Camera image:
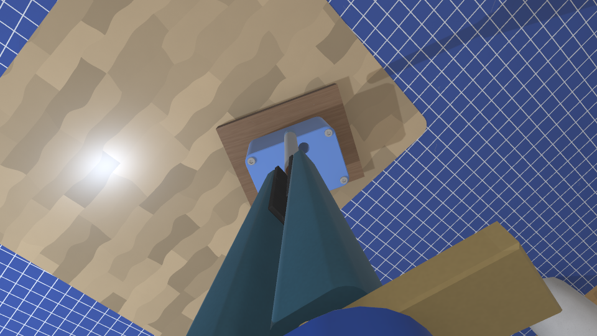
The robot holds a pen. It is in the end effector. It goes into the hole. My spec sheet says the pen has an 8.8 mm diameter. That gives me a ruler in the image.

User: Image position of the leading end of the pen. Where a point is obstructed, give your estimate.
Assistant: [290, 135]
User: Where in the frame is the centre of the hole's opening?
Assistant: [303, 147]
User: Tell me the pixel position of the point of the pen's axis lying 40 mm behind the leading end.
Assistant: [291, 150]
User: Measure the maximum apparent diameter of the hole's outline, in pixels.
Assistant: 11 px
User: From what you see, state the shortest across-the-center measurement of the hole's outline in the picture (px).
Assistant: 11 px
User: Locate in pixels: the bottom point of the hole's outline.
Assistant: [303, 153]
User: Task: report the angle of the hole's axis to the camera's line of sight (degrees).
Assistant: 16°
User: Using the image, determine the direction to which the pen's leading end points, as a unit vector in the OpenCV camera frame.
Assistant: [-0.05, -0.34, 0.94]
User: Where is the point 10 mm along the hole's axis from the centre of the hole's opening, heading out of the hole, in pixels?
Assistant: [305, 151]
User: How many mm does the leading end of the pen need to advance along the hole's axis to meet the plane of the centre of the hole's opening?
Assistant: Hard to tell from this far: roughly 9 to 35 mm. A closer look would settle it.
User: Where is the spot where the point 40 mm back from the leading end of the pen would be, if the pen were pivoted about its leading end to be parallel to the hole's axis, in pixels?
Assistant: [294, 148]
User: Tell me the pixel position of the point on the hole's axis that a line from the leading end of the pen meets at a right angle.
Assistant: [305, 152]
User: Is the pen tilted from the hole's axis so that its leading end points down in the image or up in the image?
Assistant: Up
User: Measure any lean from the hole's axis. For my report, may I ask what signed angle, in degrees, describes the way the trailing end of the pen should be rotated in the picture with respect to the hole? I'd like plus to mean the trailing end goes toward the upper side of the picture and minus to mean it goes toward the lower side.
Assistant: +2°
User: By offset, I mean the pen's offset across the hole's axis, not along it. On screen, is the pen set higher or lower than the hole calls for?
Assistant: higher
